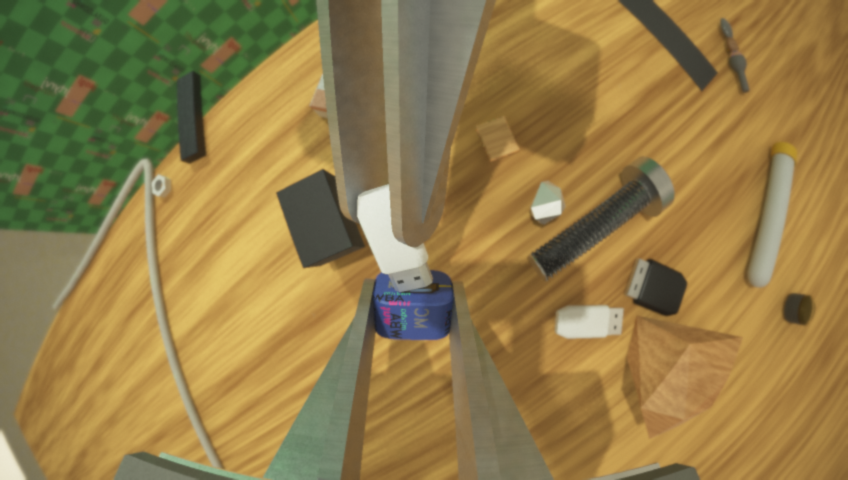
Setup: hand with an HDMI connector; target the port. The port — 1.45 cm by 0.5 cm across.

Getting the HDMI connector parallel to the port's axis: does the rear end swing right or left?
Right
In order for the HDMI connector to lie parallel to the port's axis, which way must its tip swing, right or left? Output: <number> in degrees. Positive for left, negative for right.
20.3
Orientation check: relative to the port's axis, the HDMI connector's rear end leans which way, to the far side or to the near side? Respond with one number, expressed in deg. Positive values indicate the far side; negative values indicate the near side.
0.3
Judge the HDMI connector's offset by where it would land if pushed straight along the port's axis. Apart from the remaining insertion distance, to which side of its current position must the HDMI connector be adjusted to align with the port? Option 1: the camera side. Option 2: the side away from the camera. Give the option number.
2
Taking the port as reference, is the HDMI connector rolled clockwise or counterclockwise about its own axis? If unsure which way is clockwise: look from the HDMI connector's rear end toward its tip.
Clockwise
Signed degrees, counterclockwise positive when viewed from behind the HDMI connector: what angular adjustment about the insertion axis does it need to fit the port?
+7.6
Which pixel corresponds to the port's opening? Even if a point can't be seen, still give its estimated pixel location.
(416, 287)
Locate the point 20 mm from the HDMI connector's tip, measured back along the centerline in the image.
(394, 237)
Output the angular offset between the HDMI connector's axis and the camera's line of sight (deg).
60.2
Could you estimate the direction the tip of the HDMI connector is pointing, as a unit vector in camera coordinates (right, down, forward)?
[0.32, 0.86, 0.40]
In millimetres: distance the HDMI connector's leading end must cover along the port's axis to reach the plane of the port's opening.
2.5 mm
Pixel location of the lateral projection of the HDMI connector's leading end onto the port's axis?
(416, 282)
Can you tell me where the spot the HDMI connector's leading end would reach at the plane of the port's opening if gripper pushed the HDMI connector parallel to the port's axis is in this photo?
(413, 292)
